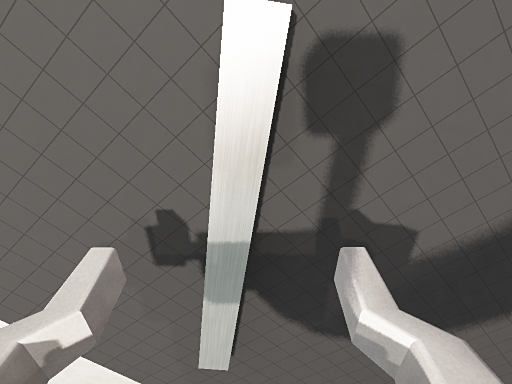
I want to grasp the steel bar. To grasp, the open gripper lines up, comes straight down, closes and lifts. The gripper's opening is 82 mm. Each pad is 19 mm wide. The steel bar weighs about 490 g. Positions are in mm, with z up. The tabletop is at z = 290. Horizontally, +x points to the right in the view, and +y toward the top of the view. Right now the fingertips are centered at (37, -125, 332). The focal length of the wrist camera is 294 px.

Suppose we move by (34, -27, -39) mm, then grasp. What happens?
A finger hits the steel bar on the way in.
